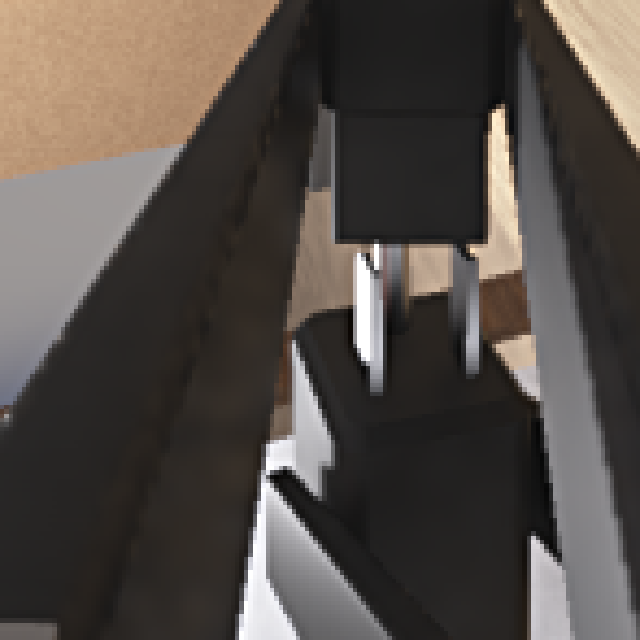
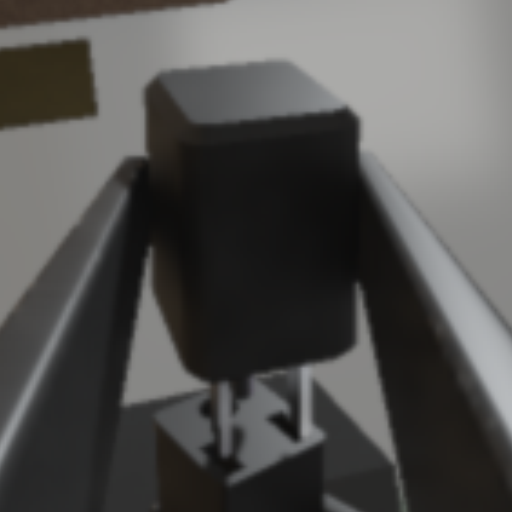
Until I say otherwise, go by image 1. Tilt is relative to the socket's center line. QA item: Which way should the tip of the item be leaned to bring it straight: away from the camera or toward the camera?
The tip should be leaned 2° toward the camera.
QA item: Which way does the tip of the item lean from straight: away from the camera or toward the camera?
The tip leans 2° away from the camera.
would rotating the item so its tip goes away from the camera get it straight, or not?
no
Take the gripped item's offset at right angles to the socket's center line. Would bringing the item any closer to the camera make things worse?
Yes
